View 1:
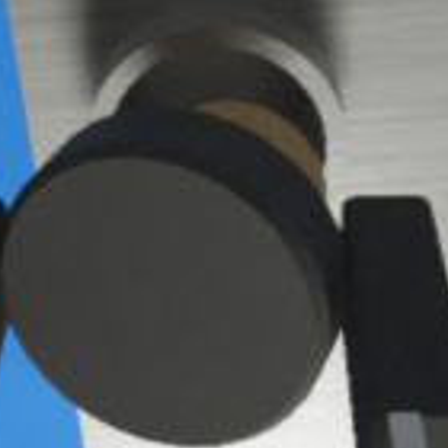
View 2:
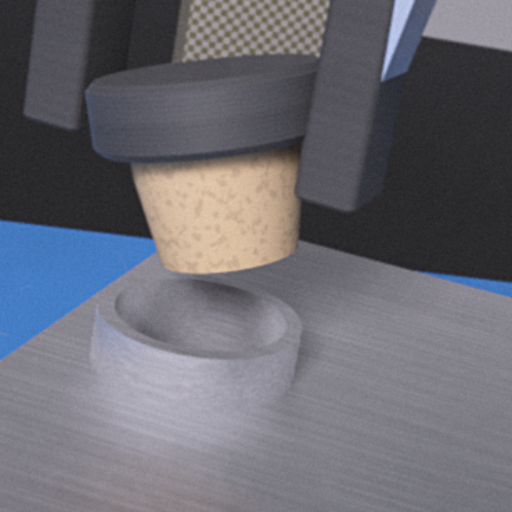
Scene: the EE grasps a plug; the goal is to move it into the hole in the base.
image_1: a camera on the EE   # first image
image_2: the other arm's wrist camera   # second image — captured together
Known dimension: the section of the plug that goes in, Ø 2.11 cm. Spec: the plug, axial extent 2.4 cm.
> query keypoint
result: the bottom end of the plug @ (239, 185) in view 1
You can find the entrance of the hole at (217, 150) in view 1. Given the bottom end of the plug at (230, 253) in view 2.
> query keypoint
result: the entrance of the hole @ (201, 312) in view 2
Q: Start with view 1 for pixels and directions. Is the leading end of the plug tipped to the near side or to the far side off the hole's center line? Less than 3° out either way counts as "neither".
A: neither
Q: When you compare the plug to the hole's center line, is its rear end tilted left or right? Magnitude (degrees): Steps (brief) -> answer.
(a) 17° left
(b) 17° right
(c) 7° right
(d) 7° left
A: Leading end at (239, 185)
20 mm back along its center line: (169, 287)
If it were straight, that would be at (239, 290)
The difference has a component of 70.5 px left
At about 11.82 px/mm, that's 70.5 / 11.82 = 6.0 mm
Its rear end leans asin(6.0 / 20) = 17° that way, so its leading end points right
Answer: a
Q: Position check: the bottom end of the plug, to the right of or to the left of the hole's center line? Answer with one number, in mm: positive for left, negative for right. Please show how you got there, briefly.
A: Leading end at (239, 185), hole at (217, 150)
Gap along the axis ≈ 8.9 mm
Pushed straight in, it lands at (239, 146)
Its miss has a component of 22.5 px right
Scale that way ≈ 9.95 px/mm
Offset = 22.5 / 9.95 = 2.3 mm
Answer: -2.3
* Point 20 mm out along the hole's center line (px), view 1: (214, 245)
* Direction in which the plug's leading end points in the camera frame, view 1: [0.29, -0.51, 0.81]
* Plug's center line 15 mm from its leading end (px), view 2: (215, 137)
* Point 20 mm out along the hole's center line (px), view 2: (226, 166)
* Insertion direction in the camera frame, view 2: [-0.20, 0.94, 0.27]
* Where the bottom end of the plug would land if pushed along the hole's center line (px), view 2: (219, 316)
